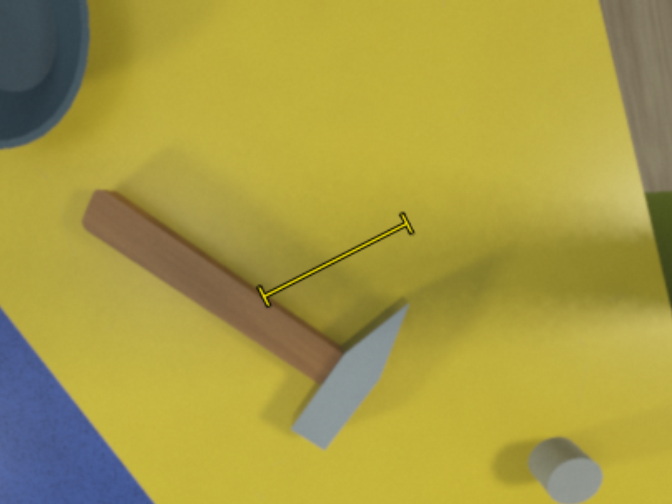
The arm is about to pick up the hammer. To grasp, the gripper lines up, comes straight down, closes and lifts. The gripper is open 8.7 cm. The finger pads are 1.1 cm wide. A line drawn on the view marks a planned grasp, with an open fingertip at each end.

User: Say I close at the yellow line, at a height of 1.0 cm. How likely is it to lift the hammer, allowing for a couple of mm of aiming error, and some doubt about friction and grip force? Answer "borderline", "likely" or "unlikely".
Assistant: unlikely
